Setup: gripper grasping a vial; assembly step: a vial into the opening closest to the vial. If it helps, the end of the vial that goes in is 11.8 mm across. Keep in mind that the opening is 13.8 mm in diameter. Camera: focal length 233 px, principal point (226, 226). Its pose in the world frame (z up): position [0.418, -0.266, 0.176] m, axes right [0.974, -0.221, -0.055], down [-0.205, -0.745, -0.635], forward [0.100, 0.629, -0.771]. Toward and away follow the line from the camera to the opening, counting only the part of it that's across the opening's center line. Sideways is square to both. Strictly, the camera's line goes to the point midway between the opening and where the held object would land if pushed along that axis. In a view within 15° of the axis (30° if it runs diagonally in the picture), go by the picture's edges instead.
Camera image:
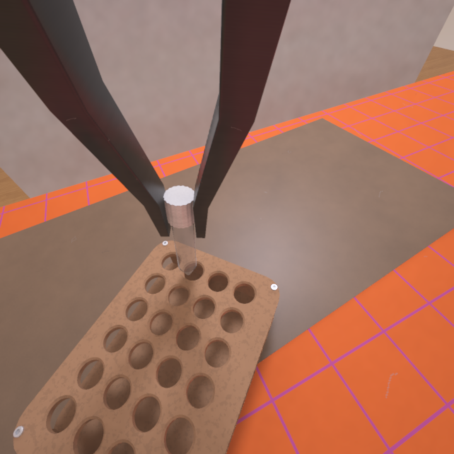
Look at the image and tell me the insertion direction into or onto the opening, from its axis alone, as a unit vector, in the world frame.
[0.00, 0.00, -1.00]
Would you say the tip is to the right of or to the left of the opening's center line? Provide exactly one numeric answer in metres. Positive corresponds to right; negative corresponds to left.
-0.0036
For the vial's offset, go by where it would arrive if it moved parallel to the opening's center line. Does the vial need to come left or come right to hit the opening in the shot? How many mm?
Right, 3.6 mm
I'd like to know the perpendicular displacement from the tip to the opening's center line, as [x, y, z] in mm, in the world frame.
[3.3, 2.0, 0.0]
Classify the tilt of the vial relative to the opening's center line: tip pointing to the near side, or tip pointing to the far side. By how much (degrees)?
1° to the near side
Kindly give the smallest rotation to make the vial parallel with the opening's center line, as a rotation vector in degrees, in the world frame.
[2, -7, 0]
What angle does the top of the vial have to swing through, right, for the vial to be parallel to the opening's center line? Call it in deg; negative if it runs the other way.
-7
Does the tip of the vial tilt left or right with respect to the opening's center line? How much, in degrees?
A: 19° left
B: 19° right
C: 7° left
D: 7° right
C
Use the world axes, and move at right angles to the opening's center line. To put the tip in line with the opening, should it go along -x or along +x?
+x
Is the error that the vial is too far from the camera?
No
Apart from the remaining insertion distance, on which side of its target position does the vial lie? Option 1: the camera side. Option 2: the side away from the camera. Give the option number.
1
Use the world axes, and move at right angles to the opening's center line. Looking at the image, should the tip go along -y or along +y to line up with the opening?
+y
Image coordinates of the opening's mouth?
(193, 270)
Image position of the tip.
(188, 273)
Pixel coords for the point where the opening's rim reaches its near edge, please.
(196, 279)
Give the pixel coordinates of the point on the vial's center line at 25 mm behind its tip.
(185, 250)
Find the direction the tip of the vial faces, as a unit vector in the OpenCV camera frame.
[-0.06, 0.68, 0.73]
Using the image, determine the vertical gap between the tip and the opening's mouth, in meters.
0.0019
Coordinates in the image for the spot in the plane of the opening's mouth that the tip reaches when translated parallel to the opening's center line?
(188, 274)
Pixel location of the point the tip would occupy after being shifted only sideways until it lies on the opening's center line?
(192, 269)
